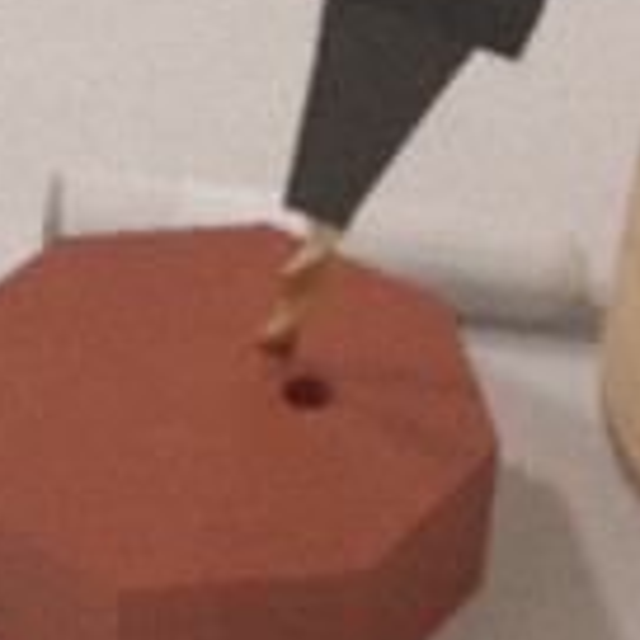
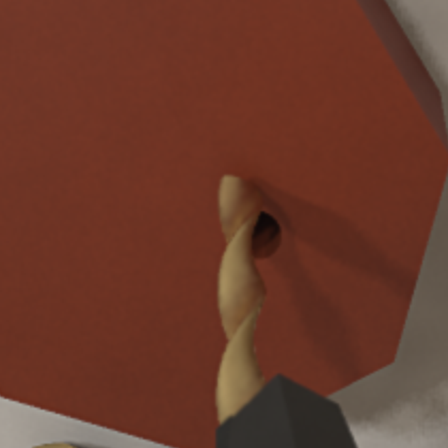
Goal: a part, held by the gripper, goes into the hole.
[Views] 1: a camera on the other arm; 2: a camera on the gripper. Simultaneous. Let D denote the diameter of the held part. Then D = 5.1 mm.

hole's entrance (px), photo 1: (308, 392)
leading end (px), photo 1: (272, 349)
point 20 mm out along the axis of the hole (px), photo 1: (316, 247)
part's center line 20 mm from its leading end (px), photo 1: (318, 241)
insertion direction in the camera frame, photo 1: [0.03, 0.82, 0.58]
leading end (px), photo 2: (240, 187)
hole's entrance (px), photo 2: (255, 234)
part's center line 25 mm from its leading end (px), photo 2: (243, 369)
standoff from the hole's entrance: 1.8 mm
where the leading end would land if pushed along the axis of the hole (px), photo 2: (242, 180)
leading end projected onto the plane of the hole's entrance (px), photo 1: (271, 361)
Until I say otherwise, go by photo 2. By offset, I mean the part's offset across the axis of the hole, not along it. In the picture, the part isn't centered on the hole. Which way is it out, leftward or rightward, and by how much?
Leftward, 2.7 mm
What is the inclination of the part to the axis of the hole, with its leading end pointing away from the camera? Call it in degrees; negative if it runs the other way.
-17
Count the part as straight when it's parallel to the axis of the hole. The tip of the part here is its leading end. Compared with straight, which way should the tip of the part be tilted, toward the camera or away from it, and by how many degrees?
Away from the camera, 17°
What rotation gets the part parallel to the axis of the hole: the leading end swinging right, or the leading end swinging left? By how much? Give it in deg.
right, 8 degrees
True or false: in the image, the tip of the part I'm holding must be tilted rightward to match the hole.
True
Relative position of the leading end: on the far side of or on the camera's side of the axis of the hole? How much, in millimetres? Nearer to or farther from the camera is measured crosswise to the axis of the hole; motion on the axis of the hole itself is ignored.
camera's side, 6.1 mm
